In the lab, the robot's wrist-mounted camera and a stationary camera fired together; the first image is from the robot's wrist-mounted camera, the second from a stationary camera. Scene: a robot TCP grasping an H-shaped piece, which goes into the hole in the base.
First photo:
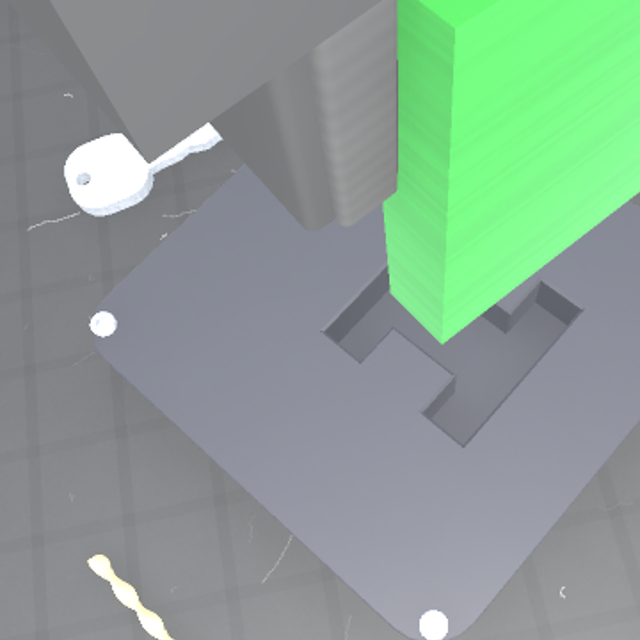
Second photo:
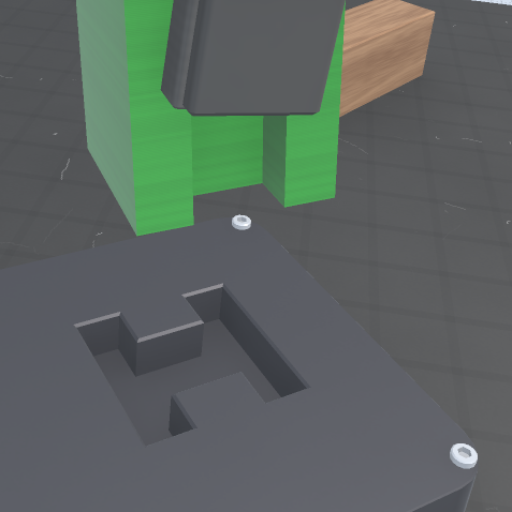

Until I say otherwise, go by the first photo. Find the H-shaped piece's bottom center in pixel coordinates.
[453, 179]
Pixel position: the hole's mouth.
[451, 319]
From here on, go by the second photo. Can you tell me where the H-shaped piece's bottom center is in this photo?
[204, 171]
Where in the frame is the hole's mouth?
[188, 355]
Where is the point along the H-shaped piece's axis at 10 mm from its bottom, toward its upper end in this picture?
[203, 125]
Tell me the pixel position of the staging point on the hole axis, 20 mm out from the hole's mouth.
[194, 284]
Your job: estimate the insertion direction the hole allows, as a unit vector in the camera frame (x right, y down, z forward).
[-0.09, 0.88, 0.47]
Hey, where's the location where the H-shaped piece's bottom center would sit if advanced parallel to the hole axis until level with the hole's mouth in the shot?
[188, 355]
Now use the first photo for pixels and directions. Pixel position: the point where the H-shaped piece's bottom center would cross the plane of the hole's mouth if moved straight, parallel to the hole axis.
[451, 319]
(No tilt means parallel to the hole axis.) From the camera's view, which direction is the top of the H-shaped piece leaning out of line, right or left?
Right
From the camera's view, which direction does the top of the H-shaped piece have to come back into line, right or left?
Left
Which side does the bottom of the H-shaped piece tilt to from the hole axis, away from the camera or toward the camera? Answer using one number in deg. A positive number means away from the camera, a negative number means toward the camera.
-6
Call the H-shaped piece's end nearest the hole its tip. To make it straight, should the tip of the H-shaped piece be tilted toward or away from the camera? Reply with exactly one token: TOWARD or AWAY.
AWAY
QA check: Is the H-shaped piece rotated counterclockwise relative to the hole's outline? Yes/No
No
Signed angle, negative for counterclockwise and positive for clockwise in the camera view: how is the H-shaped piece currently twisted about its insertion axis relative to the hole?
8°
